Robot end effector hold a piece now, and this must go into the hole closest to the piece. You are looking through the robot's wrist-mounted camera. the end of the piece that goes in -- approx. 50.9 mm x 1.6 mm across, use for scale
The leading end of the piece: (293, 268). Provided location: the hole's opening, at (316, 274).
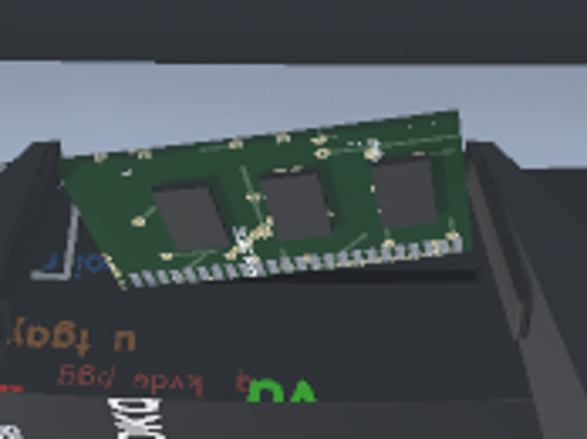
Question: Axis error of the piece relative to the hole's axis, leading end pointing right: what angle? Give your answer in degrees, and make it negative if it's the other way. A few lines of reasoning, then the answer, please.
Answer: Leading end at (293, 268)
30 mm back along its center line: (251, 140)
If it were straight, that would be at (298, 138)
The difference has a component of 47.5 px left
At about 8.2 px/mm, that's 47.5 / 8.2 = 5.8 mm
Its back end leans asin(5.8 / 30) = 11° that way, so its leading end points right
So: 11
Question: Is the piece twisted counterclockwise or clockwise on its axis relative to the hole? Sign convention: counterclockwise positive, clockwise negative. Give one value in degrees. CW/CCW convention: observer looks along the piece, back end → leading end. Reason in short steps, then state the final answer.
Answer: Across its leading end, its midline runs from (126, 284) to (467, 247)
Matched to the hole, that would run from (126, 281) to (468, 249)
So it's rolled about 1° counterclockwise
So: 1
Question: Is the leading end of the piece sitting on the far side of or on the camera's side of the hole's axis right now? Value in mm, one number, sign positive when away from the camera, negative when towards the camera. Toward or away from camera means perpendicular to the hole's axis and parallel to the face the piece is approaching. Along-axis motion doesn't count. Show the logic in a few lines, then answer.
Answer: Leading end at (293, 268), hole at (316, 274)
Gap along the axis ≈ 17.1 mm
Pushed straight in, it lands at (291, 325)
Its miss has a component of 52.6 px towards the camera
Scale that way ≈ 5.46 px/mm
Offset = 52.6 / 5.46 = 9.6 mm
So: -9.6
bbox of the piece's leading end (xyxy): [125, 242, 468, 288]
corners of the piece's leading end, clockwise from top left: (126, 279), (467, 242), (468, 252), (125, 288)
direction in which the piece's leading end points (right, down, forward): [0.19, 0.71, 0.68]
